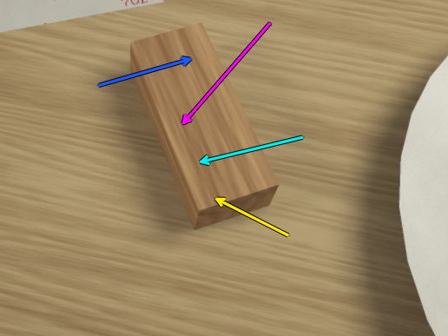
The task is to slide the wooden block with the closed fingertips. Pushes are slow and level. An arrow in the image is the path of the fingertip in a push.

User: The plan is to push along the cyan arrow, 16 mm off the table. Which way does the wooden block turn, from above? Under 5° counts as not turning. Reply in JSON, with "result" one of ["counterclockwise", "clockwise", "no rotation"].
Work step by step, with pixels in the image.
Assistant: The push goes from (302, 137) to (201, 161).
In the image, it goes mostly left.
The center of mass is at (198, 122).
The push's line passes below the center of mass.
Pushing left, below the center of mass, turns it clockwise.
Answer: {"result": "clockwise"}
